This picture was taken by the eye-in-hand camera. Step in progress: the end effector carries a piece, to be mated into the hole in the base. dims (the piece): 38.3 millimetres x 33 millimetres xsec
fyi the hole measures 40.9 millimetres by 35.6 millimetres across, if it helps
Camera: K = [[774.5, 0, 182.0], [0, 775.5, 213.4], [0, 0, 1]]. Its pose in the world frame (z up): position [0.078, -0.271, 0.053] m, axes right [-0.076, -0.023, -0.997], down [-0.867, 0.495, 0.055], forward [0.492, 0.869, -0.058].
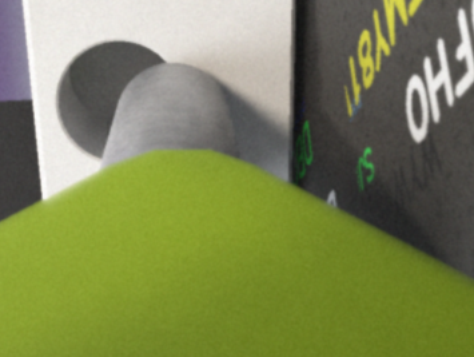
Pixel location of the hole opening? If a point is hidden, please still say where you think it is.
[120, 103]

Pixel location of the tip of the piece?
[173, 119]

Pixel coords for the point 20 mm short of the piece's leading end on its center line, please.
[172, 139]

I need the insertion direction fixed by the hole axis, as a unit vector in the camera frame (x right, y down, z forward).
[-0.07, -0.35, 0.93]

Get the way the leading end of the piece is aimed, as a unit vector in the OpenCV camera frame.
[0.00, -0.38, 0.92]

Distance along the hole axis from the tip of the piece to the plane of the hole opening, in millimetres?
Unclear when looking along the axis: about 0 to 22 mm. A look from the side would settle it.

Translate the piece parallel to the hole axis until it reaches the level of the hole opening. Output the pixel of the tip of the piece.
[172, 118]

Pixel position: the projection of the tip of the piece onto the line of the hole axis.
[120, 104]

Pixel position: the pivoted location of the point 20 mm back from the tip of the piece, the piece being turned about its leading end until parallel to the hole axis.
[177, 137]

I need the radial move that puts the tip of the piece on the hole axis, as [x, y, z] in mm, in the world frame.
[3.2, -3.8, 15.0]

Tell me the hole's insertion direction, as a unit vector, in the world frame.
[0.77, 0.64, 0.00]

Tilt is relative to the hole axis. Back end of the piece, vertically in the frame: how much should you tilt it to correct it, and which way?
2°, up

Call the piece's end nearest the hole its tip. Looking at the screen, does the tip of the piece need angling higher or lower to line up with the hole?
Lower

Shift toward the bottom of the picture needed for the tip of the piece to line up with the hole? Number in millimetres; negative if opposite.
-4

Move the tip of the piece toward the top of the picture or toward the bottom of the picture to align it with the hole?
Up

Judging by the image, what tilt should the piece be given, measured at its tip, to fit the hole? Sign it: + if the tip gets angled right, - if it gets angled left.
-4°

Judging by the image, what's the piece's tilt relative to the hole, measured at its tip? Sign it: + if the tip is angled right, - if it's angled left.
4°

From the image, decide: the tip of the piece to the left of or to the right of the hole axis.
Right

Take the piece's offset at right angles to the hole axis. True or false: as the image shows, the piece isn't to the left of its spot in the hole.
True

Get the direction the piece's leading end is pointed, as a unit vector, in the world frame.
[0.79, 0.61, -0.07]
